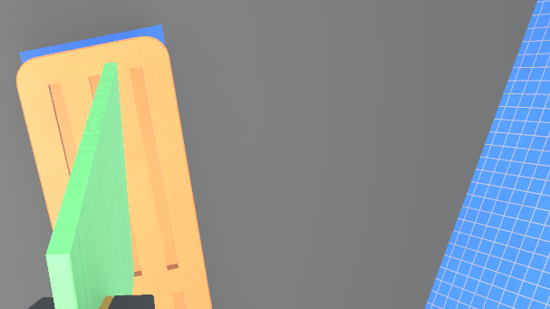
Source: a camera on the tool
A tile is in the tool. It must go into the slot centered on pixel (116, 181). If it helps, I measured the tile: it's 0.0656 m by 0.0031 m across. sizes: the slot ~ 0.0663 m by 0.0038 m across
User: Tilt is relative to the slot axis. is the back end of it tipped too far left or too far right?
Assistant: left
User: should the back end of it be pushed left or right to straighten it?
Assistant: right
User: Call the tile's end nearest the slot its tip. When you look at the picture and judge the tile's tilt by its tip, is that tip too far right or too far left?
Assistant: The tip is too far right.
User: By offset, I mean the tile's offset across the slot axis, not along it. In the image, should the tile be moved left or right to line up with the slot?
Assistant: Left
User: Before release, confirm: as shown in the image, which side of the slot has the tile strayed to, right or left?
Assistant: Right
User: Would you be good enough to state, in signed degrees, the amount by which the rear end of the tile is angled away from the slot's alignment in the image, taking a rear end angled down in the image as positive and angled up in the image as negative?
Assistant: +14°
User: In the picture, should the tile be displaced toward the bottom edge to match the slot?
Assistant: Yes
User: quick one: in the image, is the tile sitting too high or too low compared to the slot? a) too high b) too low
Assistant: a
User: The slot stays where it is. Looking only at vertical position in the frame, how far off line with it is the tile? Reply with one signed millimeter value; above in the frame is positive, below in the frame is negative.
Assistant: +6 mm
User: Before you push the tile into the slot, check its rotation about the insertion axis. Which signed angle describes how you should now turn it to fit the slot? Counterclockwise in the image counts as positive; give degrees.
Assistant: +7°
